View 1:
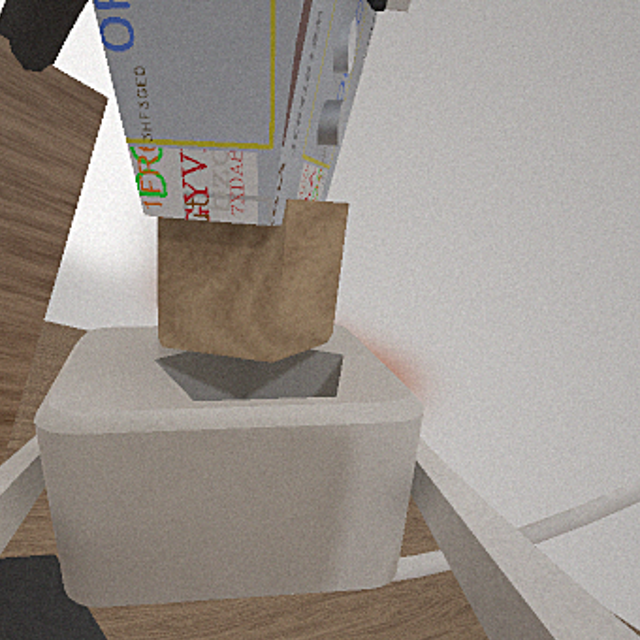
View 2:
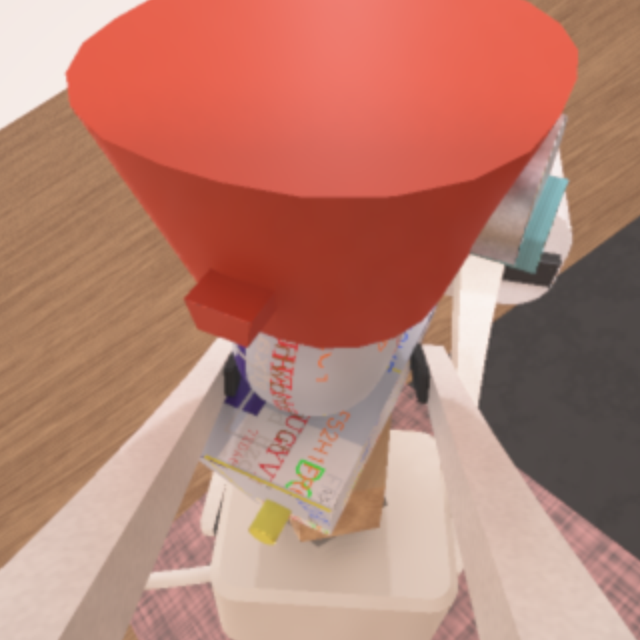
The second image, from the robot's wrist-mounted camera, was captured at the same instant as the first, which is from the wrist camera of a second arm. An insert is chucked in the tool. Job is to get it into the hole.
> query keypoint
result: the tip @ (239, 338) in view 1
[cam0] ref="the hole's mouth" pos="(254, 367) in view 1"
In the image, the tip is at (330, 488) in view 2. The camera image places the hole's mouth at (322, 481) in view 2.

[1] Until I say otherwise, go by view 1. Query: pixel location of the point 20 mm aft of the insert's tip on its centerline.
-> (247, 204)
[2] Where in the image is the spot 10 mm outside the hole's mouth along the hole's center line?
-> (255, 304)
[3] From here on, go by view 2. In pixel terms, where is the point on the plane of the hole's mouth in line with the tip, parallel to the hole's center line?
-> (329, 496)
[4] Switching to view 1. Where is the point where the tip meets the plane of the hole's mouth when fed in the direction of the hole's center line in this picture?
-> (239, 359)
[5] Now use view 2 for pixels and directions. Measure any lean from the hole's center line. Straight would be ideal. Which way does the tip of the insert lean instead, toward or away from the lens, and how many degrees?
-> Away from the lens, 2°
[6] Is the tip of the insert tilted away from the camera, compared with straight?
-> Yes
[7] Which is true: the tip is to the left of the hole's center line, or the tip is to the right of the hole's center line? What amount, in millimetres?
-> 2.2 mm right
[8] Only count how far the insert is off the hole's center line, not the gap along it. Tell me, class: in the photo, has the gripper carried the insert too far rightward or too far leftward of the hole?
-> It has carried it too far rightward.
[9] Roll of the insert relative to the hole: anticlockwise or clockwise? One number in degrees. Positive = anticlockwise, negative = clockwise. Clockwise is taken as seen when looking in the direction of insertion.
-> -23
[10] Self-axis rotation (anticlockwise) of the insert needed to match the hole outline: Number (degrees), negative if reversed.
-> +23
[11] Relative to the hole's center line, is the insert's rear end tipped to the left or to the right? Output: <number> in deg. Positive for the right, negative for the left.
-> -3
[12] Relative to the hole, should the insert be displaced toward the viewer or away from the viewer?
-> Away from the viewer
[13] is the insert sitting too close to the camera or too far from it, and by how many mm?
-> too close to the camera, 3.9 mm
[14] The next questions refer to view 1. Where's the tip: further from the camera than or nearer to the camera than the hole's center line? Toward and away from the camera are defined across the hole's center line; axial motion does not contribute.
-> further
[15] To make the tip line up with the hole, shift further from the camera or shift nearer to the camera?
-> nearer
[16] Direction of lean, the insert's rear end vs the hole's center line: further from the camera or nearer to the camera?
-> further
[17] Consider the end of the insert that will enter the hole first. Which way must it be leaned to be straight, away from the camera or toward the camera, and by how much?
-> Away from the camera, 3°
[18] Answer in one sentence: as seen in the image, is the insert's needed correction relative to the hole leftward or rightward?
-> Its needed correction is rightward.
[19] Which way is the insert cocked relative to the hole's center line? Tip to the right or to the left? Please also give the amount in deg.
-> 3° left
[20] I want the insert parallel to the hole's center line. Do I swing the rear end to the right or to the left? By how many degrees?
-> 3° left
